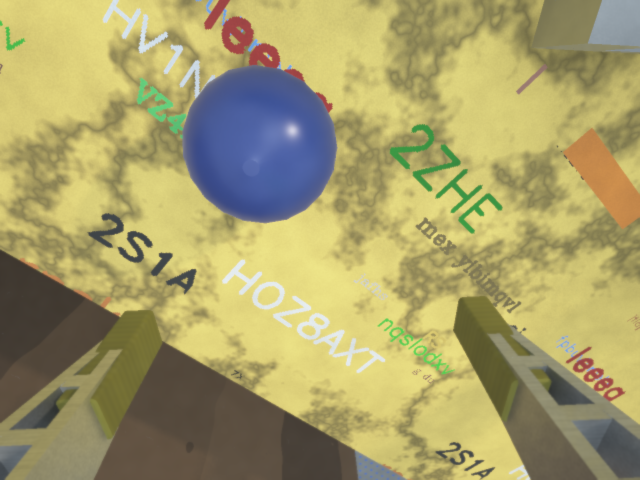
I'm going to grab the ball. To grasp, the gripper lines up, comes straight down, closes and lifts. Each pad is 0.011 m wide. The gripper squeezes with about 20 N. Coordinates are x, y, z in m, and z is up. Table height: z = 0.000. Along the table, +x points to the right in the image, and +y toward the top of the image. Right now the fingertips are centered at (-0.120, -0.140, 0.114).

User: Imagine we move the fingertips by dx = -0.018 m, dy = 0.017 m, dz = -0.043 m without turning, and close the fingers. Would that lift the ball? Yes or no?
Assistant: No

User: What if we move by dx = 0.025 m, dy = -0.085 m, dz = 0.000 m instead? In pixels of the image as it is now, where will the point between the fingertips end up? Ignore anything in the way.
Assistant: (367, 476)

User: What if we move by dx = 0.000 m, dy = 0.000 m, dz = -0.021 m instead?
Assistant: (307, 284)

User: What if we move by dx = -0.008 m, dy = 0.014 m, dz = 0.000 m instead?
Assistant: (281, 283)

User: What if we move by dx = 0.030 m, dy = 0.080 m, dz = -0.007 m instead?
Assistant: (427, 31)

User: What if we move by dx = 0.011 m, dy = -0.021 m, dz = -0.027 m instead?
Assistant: (335, 317)

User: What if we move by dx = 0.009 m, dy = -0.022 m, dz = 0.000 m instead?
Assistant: (333, 370)

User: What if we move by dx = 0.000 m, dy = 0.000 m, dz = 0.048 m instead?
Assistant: (306, 479)
